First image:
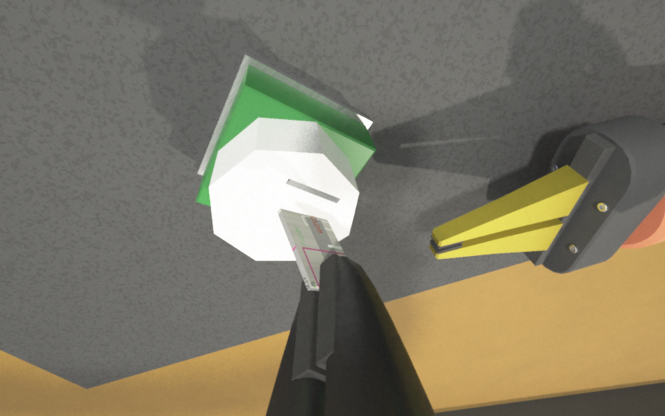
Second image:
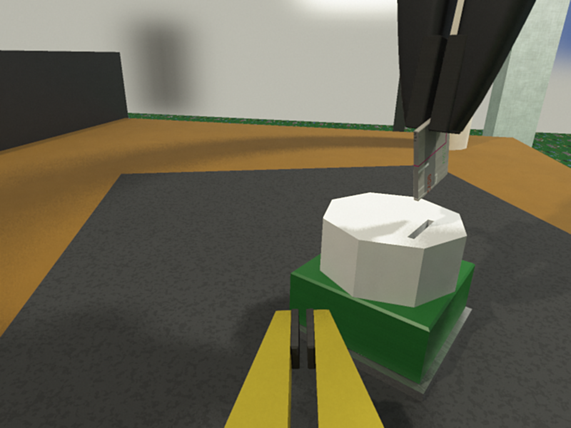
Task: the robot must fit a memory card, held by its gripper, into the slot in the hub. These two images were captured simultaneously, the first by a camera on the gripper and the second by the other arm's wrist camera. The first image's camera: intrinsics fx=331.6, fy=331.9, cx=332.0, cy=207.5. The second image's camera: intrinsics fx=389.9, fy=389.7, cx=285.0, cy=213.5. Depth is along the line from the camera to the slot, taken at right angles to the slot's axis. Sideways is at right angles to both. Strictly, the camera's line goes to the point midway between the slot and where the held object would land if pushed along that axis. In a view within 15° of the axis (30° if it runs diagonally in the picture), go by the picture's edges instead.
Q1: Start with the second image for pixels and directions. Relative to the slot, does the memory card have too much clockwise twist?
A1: Yes.
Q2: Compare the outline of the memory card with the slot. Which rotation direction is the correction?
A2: Counterclockwise
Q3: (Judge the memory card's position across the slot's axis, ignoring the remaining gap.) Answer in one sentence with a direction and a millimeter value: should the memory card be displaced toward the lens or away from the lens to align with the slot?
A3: It should be displaced 6 mm toward the lens.
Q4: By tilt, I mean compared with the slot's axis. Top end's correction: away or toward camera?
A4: away
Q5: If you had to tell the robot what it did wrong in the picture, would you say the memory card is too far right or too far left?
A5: I'd say it's too far right.
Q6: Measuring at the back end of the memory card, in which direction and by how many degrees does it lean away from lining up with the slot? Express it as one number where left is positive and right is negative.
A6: +6°
